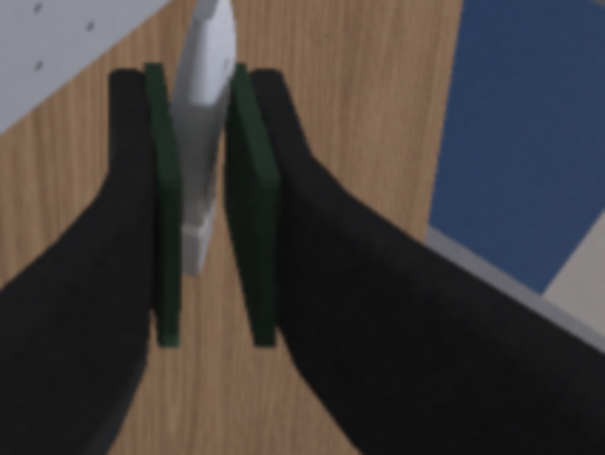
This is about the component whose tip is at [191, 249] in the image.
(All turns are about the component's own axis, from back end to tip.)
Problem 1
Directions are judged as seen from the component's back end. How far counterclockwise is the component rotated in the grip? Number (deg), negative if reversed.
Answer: -18

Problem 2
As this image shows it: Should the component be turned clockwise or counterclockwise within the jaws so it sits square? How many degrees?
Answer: Counterclockwise, 18 deg

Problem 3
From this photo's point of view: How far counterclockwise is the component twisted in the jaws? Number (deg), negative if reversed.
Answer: -18

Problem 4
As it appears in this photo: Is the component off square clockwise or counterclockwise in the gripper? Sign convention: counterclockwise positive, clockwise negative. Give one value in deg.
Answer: -18
